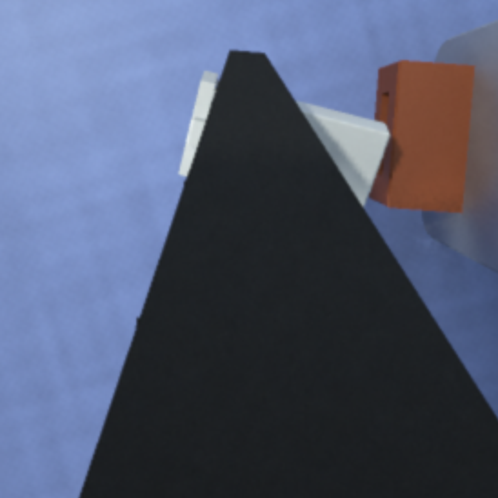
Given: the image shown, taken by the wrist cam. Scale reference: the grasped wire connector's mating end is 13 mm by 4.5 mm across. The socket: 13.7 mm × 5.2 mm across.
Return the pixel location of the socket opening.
(382, 133)
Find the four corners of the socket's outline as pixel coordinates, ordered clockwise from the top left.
(382, 92), (389, 91), (382, 175), (375, 173)
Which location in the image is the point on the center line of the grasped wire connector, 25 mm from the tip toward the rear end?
(206, 126)
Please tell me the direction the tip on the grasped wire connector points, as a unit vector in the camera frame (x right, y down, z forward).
[0.97, 0.25, 0.04]
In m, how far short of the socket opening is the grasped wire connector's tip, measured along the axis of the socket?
0.0043 m
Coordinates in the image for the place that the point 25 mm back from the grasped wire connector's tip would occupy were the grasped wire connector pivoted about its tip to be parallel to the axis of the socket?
(201, 156)
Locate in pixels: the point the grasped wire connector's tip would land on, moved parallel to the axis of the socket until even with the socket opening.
(403, 171)
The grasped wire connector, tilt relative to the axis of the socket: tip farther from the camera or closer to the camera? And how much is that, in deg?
0°
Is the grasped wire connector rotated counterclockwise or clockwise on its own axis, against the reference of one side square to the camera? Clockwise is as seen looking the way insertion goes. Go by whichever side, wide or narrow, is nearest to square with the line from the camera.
clockwise
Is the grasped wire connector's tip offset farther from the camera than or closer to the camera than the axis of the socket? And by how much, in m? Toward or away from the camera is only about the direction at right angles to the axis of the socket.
closer, 0.0152 m
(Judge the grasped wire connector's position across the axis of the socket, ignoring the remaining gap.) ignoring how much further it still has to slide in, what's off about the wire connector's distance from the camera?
it's too close
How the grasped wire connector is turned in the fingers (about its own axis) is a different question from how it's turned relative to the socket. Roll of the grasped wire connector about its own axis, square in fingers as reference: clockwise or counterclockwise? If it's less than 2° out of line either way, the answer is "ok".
counterclockwise
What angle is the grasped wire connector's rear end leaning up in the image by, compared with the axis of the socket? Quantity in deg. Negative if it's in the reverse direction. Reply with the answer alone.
10
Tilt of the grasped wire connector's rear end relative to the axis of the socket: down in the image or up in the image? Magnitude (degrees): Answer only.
up, 10°
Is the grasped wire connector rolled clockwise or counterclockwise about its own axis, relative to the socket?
clockwise
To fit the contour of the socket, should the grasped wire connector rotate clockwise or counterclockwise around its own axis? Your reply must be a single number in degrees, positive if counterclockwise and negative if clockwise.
21
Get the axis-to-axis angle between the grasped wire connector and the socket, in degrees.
10°
